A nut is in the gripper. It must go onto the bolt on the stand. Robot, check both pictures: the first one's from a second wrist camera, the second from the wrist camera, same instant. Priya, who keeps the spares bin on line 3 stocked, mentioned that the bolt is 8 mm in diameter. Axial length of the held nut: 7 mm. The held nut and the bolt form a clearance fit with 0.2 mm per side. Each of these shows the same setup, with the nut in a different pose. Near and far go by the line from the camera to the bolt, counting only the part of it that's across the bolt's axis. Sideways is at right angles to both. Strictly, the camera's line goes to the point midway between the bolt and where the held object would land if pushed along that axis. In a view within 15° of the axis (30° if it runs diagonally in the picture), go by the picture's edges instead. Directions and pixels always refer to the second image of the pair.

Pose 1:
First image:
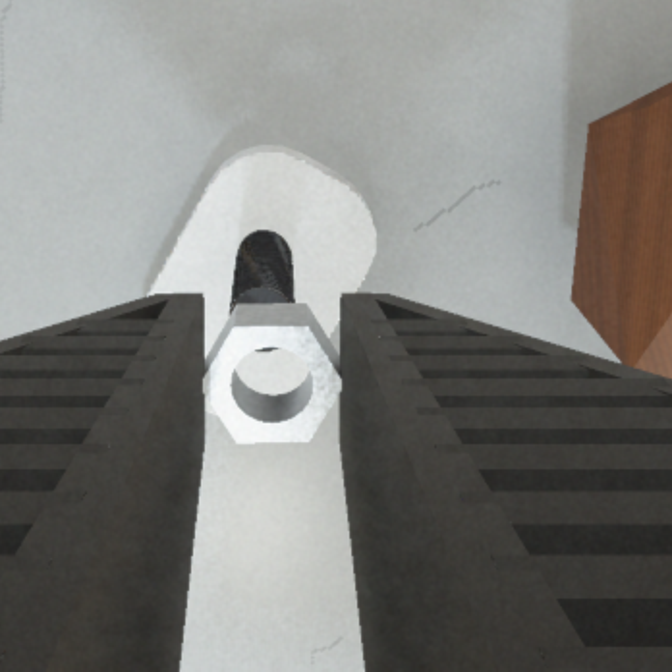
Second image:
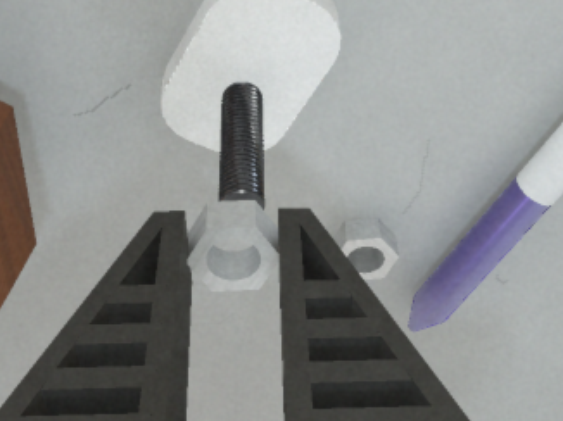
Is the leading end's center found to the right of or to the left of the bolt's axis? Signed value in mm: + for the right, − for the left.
-1.3

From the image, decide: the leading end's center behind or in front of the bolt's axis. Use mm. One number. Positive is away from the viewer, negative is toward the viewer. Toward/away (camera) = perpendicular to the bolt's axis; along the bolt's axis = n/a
-1.9

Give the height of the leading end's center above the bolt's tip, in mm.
7.3 mm

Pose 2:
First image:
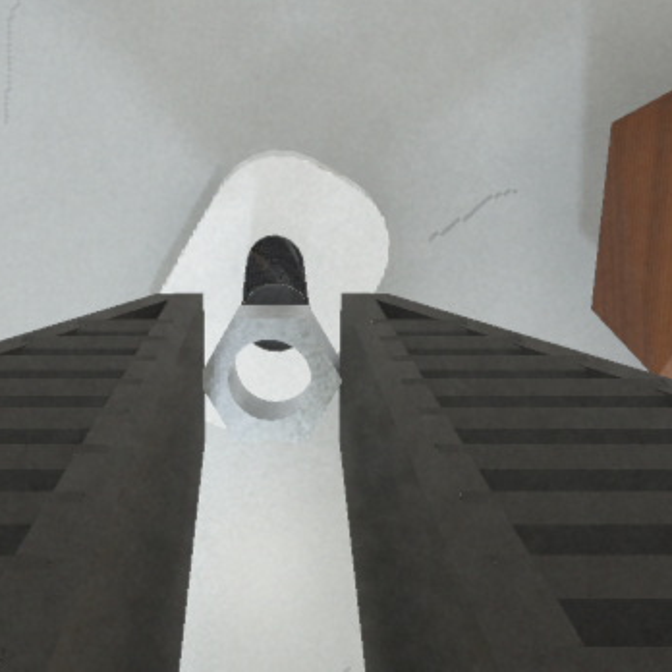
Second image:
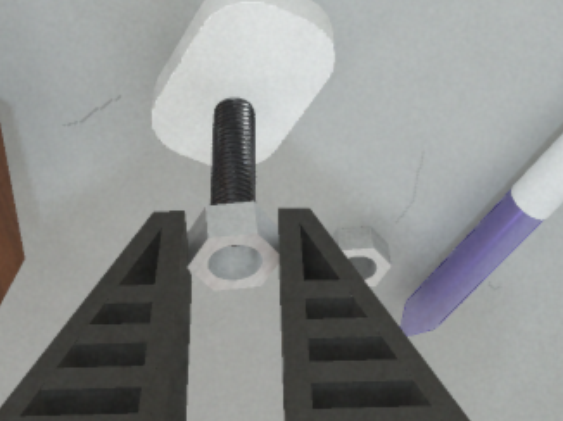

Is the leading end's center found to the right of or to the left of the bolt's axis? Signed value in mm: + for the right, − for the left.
-0.1

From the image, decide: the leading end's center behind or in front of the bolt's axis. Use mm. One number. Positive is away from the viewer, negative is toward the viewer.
-4.2

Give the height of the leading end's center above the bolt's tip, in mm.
2.8 mm

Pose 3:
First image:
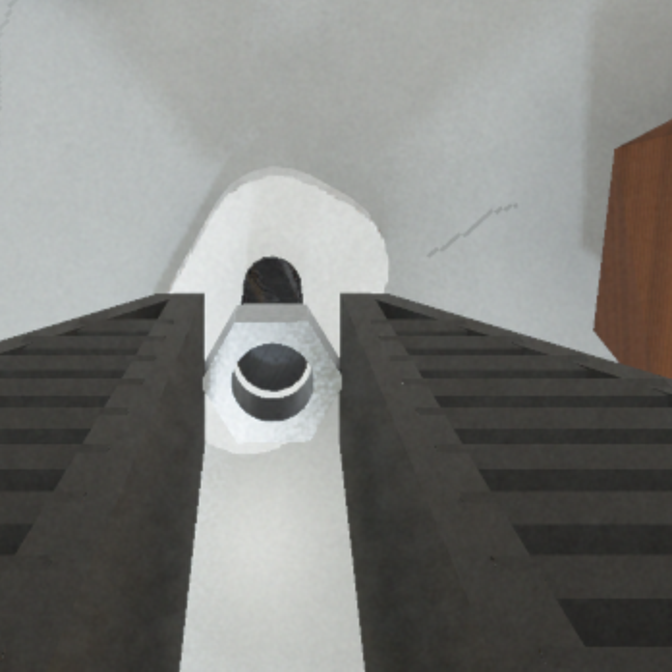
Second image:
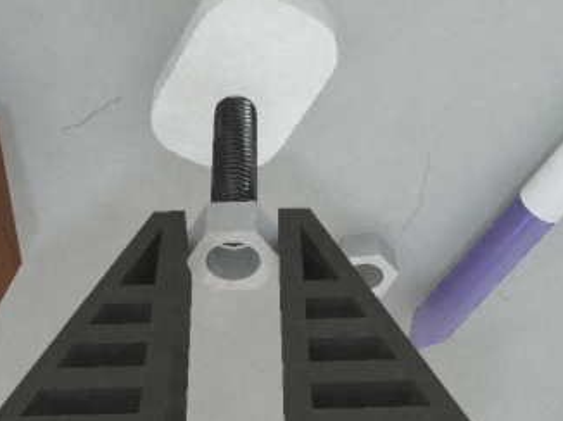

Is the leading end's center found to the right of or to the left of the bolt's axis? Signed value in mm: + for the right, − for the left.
0.0

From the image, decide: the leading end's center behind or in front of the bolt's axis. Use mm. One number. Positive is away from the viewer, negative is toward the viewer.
-0.2

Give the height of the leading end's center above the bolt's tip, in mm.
0.2 mm

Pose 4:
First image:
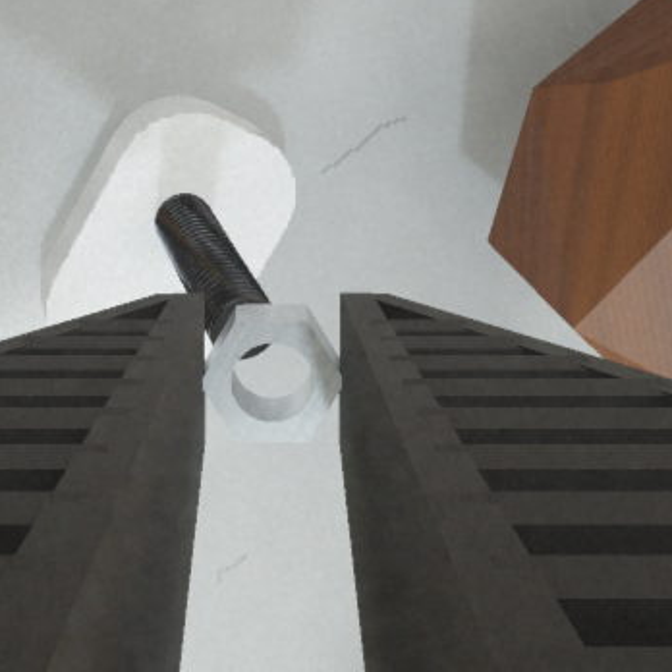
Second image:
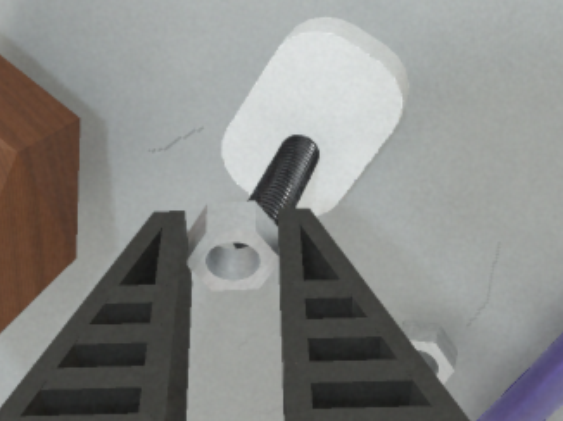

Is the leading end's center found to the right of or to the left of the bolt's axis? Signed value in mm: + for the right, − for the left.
-3.4

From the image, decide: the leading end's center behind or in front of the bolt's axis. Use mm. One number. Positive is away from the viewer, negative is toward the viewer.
-1.6

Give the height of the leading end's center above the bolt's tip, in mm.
2.4 mm

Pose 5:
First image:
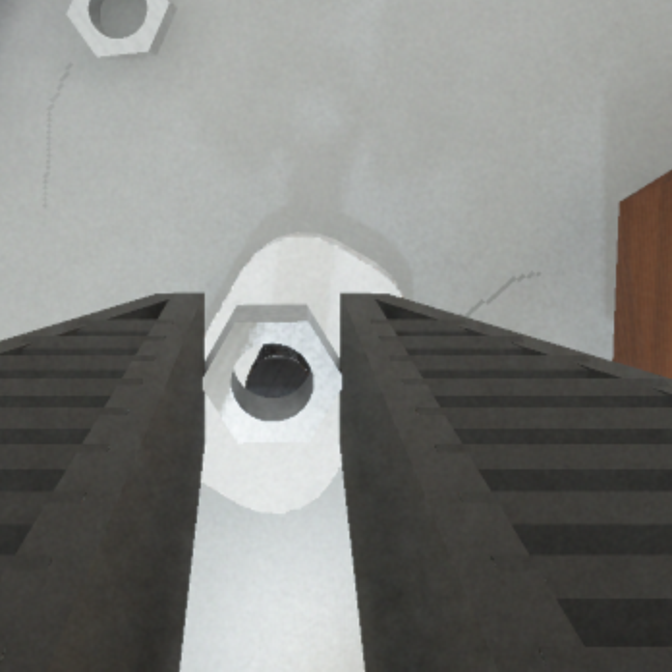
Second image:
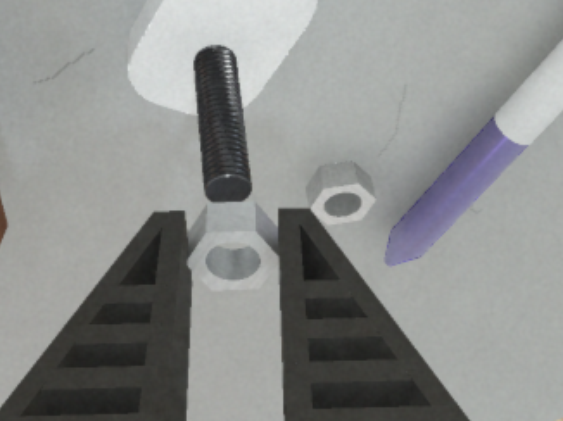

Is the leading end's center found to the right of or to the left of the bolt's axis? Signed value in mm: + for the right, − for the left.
0.2

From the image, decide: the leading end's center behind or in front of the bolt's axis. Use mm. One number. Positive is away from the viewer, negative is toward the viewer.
4.2

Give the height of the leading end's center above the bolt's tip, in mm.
4.6 mm

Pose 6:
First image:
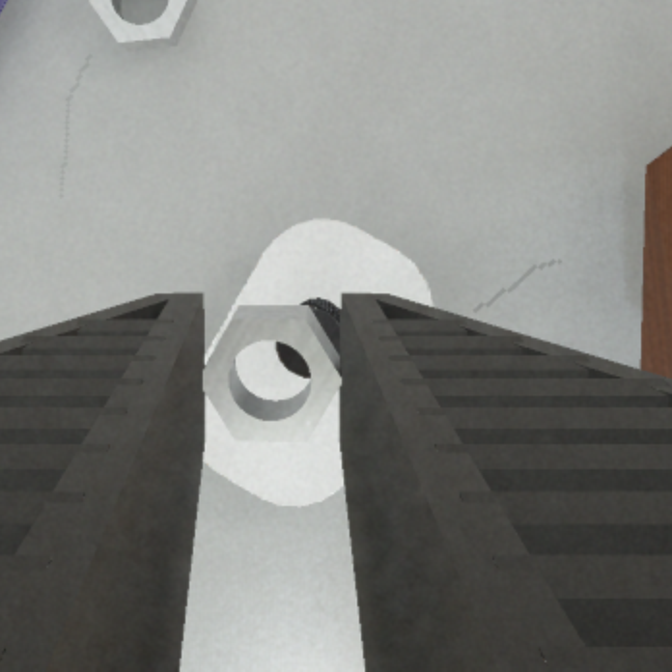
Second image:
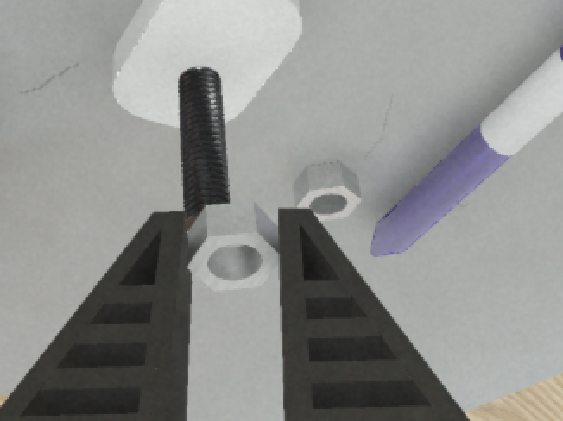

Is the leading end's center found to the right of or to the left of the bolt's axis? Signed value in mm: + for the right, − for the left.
3.7

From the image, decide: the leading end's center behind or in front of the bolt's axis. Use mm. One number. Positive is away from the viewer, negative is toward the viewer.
-1.9

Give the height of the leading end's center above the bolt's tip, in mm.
2.5 mm
